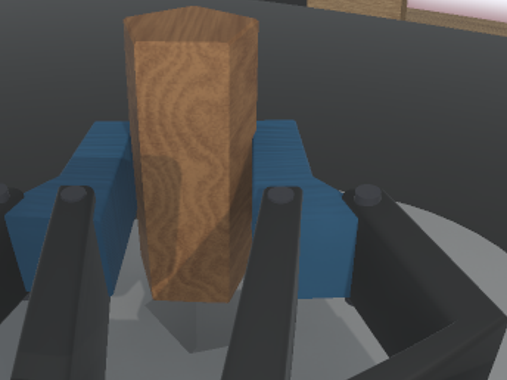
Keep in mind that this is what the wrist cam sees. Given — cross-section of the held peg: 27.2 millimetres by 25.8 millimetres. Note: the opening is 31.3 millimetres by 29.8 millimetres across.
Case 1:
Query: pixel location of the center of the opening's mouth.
(214, 307)
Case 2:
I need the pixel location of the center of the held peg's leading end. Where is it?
(195, 270)
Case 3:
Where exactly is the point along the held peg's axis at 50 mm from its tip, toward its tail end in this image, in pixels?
(188, 72)
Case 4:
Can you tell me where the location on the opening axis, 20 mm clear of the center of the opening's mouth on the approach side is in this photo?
(215, 239)
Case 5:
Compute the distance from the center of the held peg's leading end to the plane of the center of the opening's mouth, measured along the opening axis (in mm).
6.9 mm
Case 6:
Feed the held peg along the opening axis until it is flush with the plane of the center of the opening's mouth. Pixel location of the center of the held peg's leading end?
(195, 293)
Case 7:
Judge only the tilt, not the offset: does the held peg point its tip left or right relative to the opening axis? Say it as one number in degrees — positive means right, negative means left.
1
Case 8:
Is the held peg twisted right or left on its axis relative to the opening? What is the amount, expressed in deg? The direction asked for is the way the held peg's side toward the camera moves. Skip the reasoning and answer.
Left, 20°
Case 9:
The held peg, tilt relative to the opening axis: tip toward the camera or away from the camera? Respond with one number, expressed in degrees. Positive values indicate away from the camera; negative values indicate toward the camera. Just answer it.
2
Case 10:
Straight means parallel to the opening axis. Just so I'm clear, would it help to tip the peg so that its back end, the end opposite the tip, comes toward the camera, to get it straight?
No
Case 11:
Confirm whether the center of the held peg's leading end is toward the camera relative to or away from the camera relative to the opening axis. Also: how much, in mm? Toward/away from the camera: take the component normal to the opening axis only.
Away, 5.4 mm
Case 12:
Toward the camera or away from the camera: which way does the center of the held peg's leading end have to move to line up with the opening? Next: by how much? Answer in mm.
Toward, 5.4 mm
